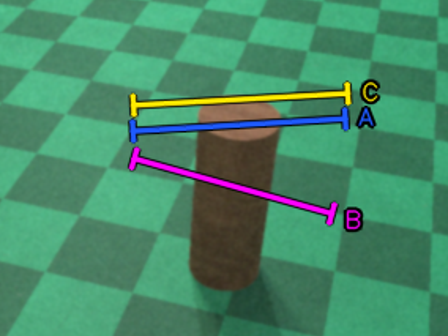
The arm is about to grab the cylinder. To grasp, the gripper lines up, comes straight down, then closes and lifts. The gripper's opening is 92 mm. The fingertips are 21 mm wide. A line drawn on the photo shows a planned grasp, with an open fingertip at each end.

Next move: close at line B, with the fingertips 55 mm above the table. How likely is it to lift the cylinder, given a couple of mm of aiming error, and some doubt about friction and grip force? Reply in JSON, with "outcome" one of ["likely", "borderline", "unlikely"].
{"outcome": "likely"}
